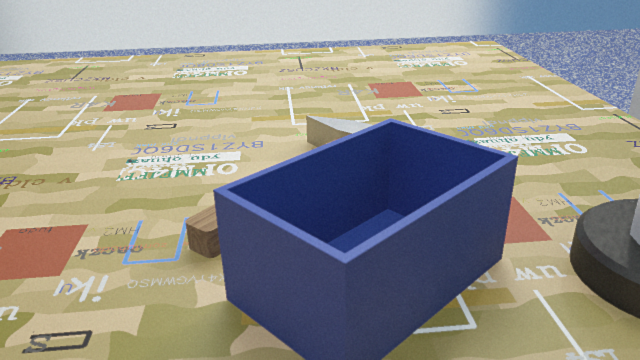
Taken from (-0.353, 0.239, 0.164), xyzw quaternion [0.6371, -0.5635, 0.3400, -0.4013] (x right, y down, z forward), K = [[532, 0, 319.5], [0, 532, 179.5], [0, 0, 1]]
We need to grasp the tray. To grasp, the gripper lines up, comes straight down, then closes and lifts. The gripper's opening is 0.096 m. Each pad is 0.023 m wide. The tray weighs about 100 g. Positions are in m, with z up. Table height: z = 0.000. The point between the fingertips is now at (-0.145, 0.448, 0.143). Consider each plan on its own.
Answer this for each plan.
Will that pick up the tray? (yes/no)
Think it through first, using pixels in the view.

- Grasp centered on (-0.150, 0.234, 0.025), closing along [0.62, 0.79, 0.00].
Open fingertips: (322, 218) and (491, 304)
Their height above the table: 0.025 m
Way in: a finger hits the tray at (296, 161).
Answer: no

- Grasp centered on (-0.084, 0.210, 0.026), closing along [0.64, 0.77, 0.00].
Open fingertips: (376, 163) and (519, 221)
Their height above the table: 0.026 m
Way in: clear.
The fingers overlap it by 0.033 m from their tips.
Width at the pads: 0.077 m
Once gripped, the pads press on it head-on.
Weight: about 100 g
Center of mass: (371, 238), 0.058 m horizontally from the middle of where it's gripped
The pads can hold that.
Answer: yes

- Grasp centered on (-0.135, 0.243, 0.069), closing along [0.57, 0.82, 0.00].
Open fingertips: (301, 128) and (478, 185)
Their height above the table: 0.069 m
Way in: clear.
Between the pads: nothing. They close 0.009 m short of it.
Answer: no
